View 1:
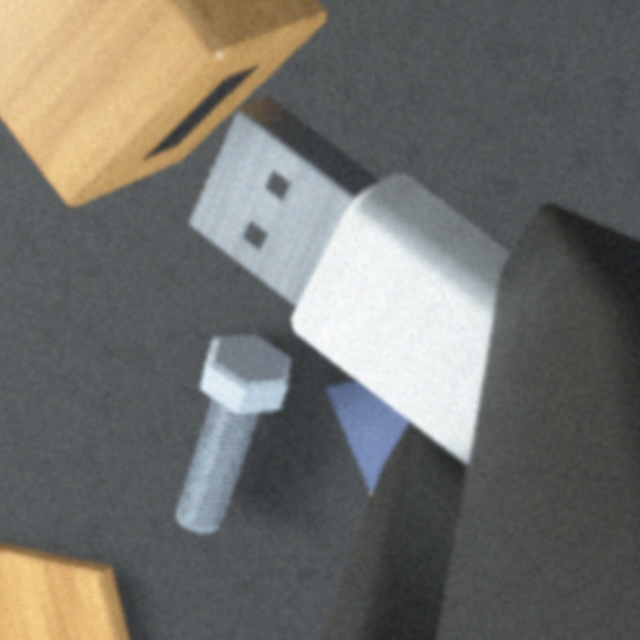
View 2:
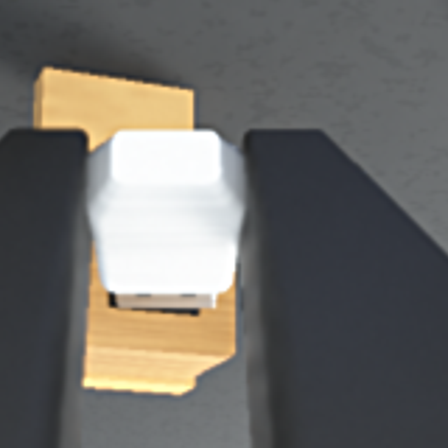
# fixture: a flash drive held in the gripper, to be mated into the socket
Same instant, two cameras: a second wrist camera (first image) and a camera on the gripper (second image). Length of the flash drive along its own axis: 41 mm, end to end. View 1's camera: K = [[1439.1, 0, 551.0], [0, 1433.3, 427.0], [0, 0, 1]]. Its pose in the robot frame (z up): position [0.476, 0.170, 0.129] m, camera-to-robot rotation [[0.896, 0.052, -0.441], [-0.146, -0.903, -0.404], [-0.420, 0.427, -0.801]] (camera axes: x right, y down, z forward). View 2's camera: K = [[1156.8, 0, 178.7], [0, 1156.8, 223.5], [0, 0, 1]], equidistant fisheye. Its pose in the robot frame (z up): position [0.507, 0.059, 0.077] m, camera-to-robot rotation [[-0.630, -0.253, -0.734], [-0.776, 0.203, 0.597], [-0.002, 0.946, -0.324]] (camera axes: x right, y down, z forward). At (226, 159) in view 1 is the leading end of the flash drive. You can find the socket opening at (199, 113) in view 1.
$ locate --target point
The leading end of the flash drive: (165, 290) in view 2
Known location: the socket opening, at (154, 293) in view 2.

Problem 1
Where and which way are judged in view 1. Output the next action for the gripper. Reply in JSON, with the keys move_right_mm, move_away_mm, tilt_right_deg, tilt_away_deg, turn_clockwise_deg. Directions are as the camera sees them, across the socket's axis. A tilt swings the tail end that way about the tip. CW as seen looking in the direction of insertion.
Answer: {"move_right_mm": 0.5, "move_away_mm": 0.6, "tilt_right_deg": -16, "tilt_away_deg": 12, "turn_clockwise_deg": 0}
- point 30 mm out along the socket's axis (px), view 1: (422, 412)
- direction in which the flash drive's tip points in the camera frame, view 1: [-0.79, -0.61, 0.06]
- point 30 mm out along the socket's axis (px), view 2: (248, 221)
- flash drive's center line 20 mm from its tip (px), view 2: (165, 236)
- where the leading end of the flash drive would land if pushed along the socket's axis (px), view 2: (154, 298)
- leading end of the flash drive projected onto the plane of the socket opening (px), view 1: (194, 115)
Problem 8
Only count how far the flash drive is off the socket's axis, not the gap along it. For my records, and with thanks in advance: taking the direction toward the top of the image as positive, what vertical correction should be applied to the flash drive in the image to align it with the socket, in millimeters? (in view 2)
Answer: +0.7 mm
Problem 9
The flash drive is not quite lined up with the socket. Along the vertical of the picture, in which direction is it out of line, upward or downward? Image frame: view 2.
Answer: Downward
